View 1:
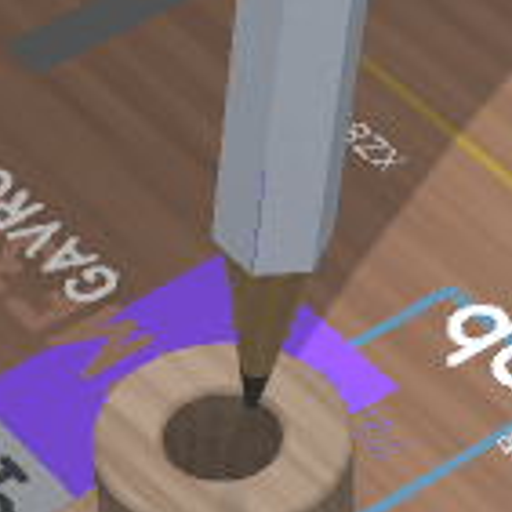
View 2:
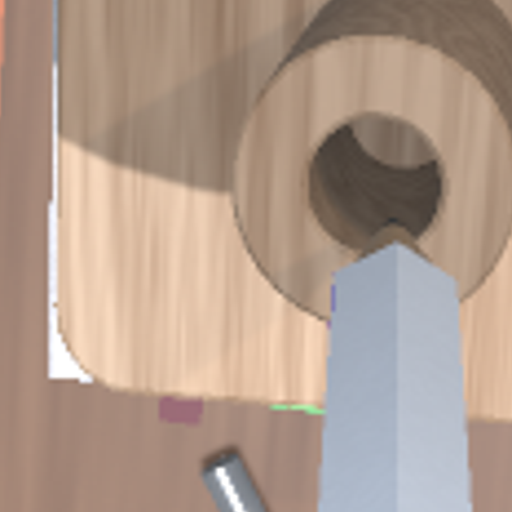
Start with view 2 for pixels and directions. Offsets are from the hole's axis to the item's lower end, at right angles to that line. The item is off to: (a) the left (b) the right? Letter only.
b
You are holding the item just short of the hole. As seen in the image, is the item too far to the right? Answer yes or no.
Yes
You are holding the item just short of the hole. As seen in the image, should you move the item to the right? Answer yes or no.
No
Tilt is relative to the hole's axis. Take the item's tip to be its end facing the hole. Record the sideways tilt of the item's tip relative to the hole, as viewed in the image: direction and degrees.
Left, 4°
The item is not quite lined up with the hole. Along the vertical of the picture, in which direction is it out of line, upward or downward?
Downward
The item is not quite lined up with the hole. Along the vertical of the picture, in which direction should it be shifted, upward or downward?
Upward
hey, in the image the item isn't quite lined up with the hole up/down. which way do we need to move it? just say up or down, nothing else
up
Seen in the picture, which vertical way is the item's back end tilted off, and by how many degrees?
Down, 6°
